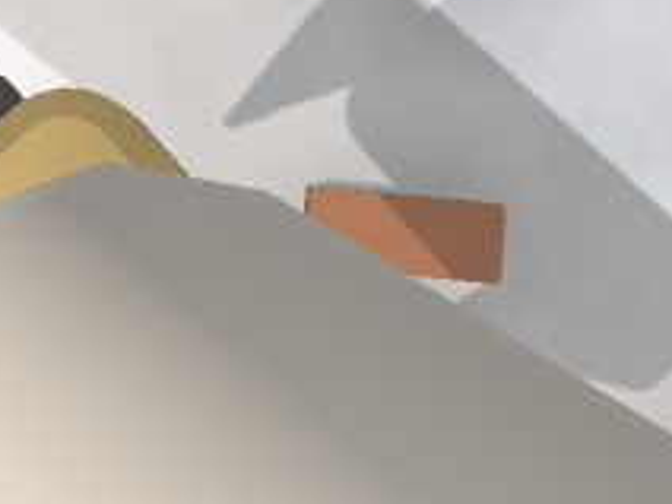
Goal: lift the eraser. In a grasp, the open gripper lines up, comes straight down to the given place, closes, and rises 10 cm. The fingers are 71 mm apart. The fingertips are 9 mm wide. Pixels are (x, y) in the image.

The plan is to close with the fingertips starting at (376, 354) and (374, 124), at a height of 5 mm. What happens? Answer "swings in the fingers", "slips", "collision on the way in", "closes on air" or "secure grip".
secure grip
